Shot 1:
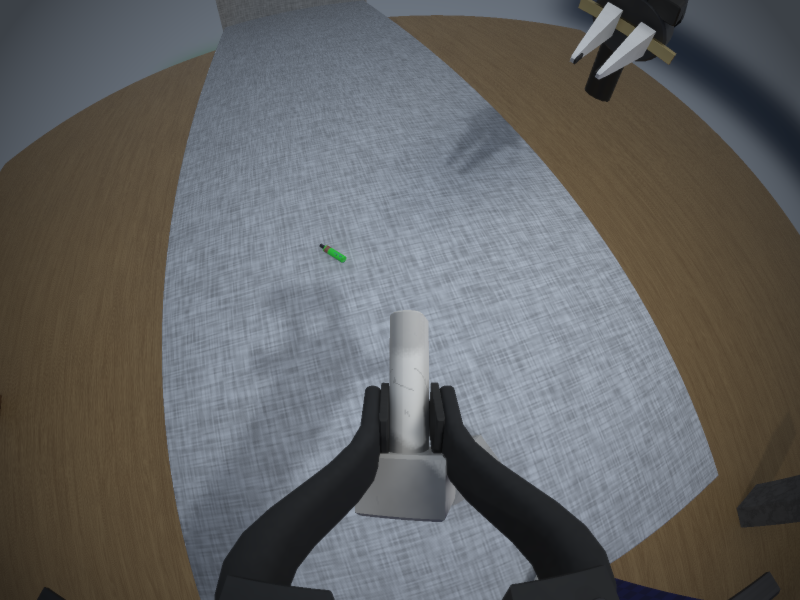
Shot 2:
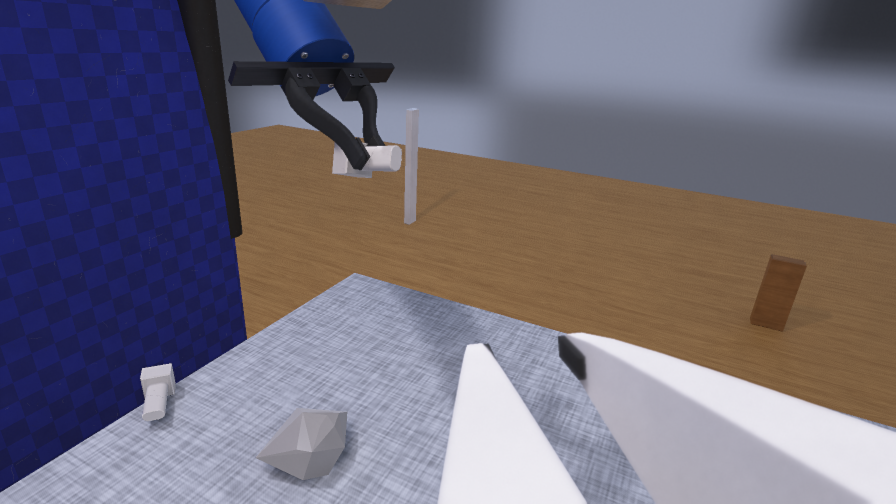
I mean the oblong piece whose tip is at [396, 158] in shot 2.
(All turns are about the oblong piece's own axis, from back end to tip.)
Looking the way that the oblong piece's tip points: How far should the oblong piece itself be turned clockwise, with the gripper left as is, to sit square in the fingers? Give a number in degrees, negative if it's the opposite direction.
15.4
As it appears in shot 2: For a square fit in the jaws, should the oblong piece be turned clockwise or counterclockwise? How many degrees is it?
Counterclockwise, 15.4°
